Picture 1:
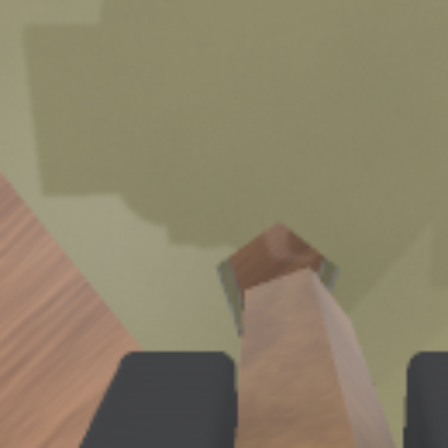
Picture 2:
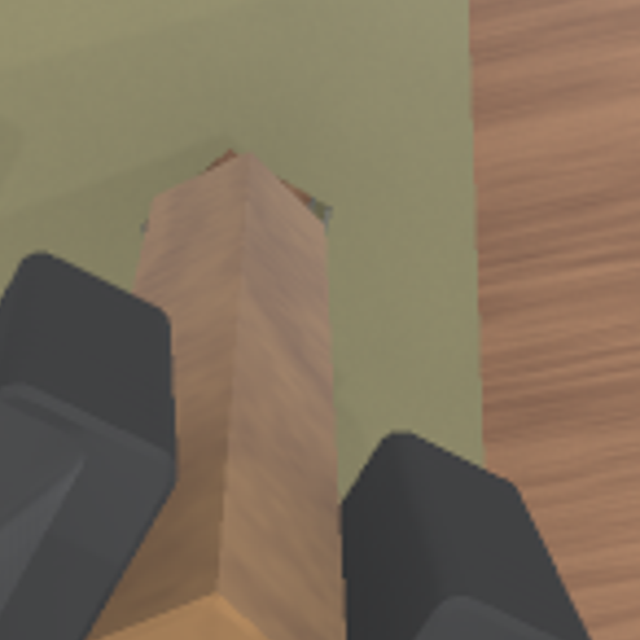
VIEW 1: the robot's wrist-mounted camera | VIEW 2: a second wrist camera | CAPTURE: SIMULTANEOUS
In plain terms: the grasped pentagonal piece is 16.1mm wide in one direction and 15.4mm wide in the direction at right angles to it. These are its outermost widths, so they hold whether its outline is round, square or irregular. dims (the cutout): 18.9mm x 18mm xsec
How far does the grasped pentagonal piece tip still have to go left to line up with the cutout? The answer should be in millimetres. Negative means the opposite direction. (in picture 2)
0
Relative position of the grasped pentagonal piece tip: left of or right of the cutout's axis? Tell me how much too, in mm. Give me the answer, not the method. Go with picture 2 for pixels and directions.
0 mm
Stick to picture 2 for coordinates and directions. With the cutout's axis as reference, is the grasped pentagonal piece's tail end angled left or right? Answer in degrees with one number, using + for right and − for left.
-1.5
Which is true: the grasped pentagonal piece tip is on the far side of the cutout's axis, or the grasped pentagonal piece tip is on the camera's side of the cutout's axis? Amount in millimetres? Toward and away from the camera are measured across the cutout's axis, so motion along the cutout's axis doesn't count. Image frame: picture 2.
camera's side, 4 mm
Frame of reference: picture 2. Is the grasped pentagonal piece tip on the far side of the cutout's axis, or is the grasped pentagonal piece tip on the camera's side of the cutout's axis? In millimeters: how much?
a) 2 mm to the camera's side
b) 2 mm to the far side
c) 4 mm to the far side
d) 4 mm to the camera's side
d
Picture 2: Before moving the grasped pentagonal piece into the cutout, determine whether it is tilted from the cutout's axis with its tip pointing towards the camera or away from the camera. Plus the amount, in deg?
towards, 2.4°
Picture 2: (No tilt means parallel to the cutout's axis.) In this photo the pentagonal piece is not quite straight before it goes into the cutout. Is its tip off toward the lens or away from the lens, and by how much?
Toward the lens, 2.4°
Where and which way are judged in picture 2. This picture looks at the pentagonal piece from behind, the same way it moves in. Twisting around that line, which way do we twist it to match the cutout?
Counterclockwise.
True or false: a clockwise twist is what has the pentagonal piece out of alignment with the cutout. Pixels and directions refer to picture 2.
True
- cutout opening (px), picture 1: [277, 287]
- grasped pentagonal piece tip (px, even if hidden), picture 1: [293, 322]
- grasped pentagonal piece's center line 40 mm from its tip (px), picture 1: [304, 410]
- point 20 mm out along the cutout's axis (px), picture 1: [280, 326]
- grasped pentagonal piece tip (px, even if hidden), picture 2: [234, 235]
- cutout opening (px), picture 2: [238, 247]
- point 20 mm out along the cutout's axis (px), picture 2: [238, 314]
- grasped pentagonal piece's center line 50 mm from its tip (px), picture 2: [212, 479]
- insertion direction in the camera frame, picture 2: [0.07, -0.41, 0.91]
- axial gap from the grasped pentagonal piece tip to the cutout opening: 8 mm
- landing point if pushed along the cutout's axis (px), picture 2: [234, 211]
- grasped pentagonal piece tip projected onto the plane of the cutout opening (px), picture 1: [291, 306]
